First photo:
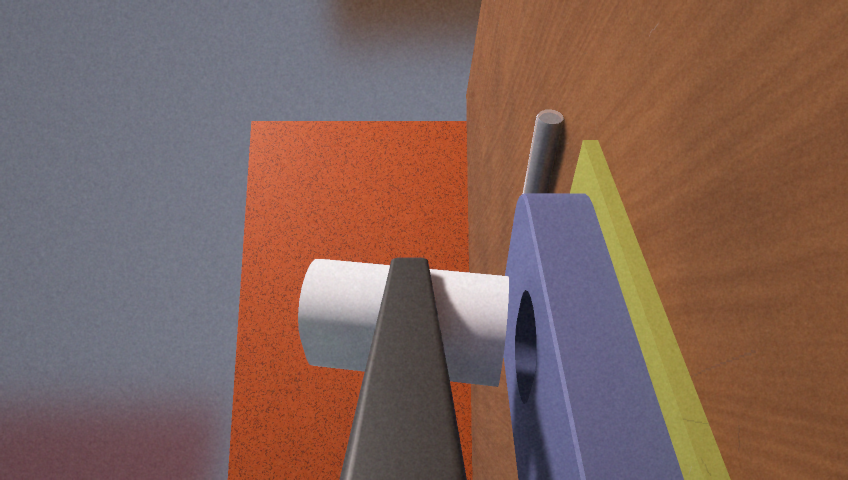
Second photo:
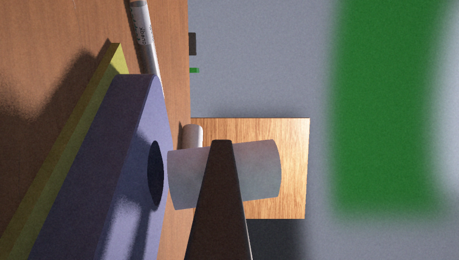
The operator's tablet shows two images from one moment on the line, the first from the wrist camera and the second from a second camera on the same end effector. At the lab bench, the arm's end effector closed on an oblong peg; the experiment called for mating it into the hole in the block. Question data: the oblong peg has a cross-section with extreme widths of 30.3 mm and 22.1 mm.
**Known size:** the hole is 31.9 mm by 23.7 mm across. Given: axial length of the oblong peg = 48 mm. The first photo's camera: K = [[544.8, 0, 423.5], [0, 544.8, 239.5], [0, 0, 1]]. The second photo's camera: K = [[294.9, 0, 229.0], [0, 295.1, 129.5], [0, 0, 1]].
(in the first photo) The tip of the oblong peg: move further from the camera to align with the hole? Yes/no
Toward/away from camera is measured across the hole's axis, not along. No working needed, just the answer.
Yes

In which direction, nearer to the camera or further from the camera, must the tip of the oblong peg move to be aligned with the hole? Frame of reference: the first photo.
Further

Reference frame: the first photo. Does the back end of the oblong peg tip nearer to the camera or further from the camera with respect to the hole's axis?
Further

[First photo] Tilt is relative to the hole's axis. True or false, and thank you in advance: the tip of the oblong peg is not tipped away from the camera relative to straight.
True

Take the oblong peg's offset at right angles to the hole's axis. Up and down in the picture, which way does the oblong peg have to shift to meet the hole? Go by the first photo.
Down

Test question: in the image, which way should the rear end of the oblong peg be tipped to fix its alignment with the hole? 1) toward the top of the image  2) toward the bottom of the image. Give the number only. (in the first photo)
2

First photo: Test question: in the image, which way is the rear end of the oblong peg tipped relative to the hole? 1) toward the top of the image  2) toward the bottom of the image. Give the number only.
1
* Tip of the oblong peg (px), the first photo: (502, 332)
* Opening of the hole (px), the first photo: (524, 347)
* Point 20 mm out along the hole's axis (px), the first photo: (445, 347)
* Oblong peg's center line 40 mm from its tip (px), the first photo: (345, 315)
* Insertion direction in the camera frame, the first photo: [1.00, 0.00, 0.00]
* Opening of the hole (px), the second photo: (156, 173)
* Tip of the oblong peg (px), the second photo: (172, 180)
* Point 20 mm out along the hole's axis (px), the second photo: (201, 173)
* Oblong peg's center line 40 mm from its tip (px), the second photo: (258, 170)
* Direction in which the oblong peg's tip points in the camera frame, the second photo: [-0.99, 0.11, -0.09]
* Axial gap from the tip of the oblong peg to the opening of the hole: 6.1 mm
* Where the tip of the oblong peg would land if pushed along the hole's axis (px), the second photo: (159, 180)
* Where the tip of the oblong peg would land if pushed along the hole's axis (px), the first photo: (527, 332)
